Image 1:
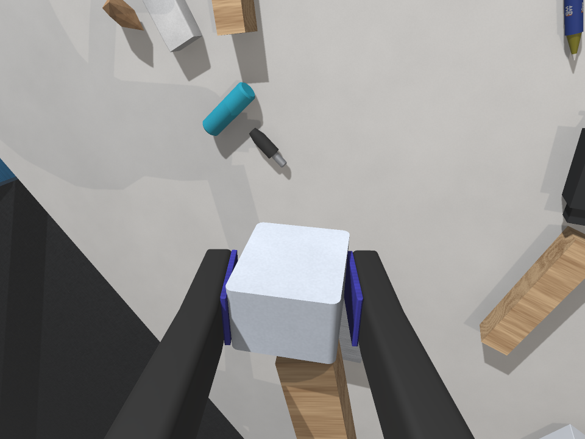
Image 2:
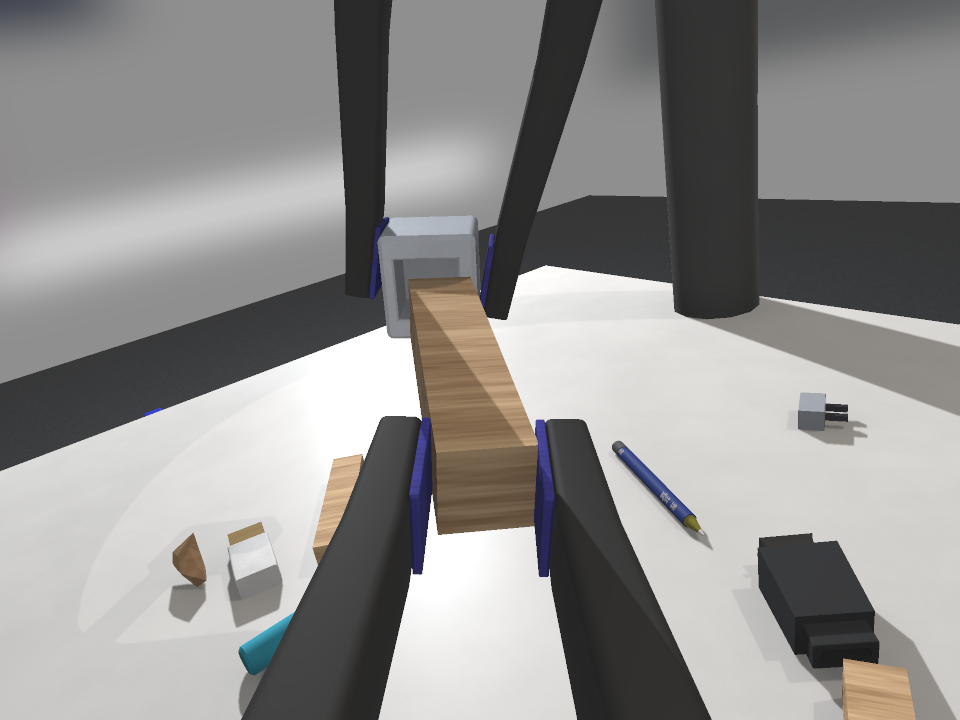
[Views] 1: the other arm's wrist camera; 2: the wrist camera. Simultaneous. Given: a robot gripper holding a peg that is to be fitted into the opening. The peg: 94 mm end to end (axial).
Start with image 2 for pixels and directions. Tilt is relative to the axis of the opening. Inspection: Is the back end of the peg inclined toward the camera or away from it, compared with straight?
The back end is inclined 3° toward the camera.
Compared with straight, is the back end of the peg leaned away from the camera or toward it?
Toward the camera
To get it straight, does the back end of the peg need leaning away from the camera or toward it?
Away from the camera
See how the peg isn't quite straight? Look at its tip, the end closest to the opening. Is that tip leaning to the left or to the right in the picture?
Left
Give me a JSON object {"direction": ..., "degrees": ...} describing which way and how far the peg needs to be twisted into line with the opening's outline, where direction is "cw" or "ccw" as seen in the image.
{"direction": "ccw", "degrees": 3}
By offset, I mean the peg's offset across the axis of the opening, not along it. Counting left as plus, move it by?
5.2 mm
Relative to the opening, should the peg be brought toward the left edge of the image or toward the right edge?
It should be brought toward the left edge.
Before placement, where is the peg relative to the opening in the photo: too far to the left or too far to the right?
It's too far to the right.
